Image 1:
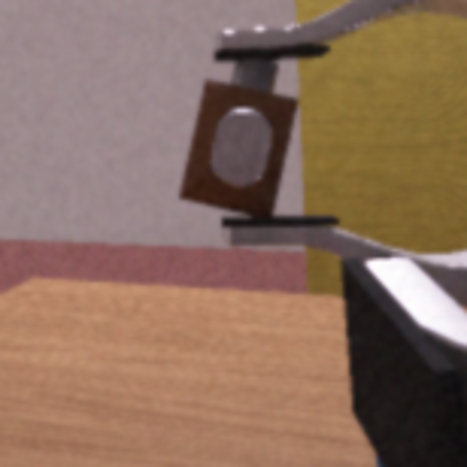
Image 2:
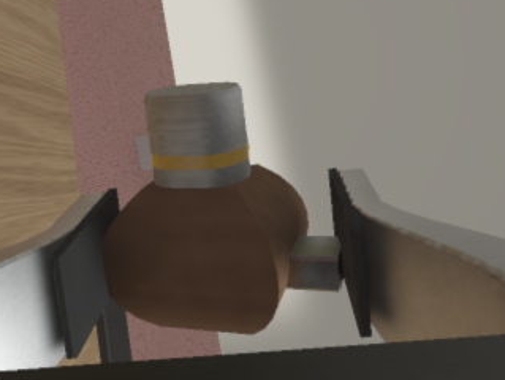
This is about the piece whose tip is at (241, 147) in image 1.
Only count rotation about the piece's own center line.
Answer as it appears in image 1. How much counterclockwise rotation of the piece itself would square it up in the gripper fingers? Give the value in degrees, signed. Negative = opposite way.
15
